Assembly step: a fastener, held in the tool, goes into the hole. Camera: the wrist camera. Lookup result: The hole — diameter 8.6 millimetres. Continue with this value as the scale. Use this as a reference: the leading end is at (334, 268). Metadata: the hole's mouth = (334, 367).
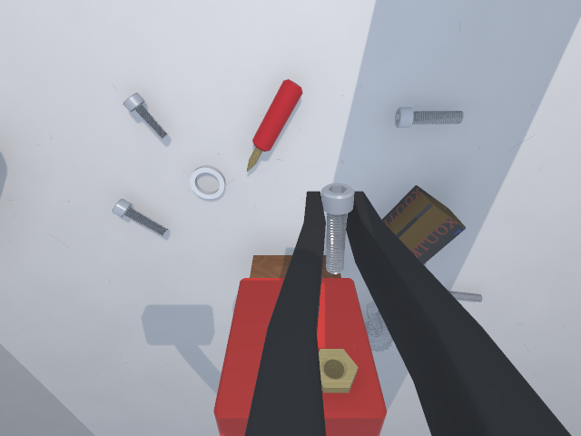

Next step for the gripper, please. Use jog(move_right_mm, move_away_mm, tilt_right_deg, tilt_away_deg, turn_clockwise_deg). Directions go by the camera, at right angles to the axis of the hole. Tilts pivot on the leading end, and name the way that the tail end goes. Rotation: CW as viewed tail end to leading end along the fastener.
jog(4.4, -26.5, 3, 1, 0)
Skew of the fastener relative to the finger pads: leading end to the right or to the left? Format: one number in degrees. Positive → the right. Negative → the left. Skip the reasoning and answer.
3
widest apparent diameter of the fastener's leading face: 17 px
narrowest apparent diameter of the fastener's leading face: 11 px
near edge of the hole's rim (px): (333, 376)
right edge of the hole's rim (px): (344, 369)
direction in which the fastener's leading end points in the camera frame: [0.05, 0.85, 0.52]
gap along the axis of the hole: 31.2 mm
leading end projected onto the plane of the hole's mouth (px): (330, 316)
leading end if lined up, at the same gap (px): (340, 316)
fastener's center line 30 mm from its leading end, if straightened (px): (340, 210)
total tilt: 3°
